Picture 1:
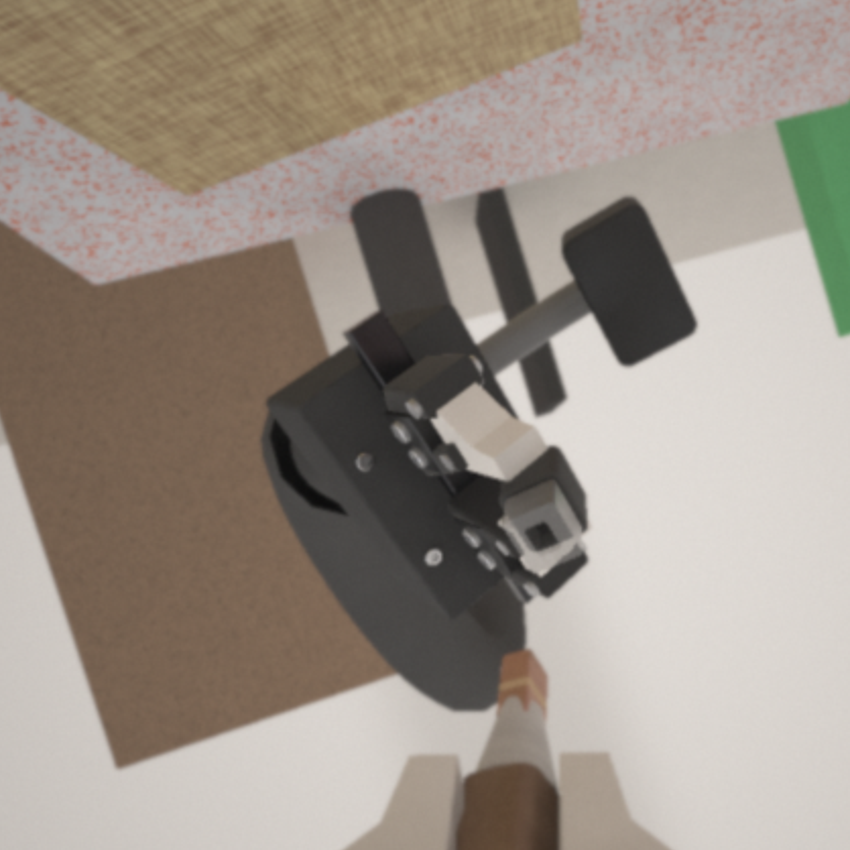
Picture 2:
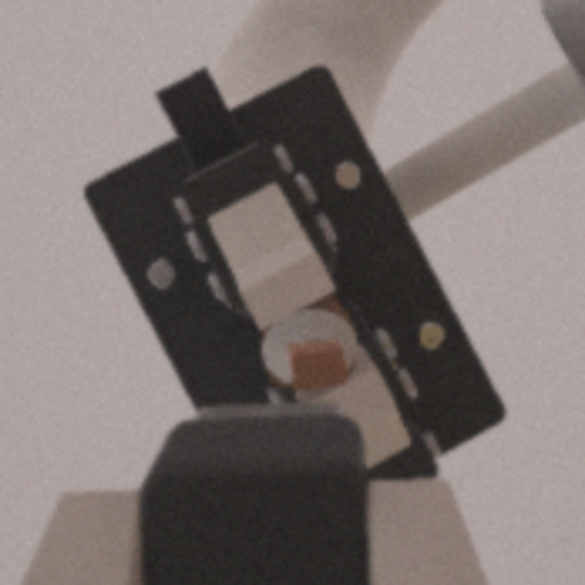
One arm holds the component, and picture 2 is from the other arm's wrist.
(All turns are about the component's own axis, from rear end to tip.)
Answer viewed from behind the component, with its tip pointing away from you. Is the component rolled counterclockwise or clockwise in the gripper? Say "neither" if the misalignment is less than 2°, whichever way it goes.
Counterclockwise
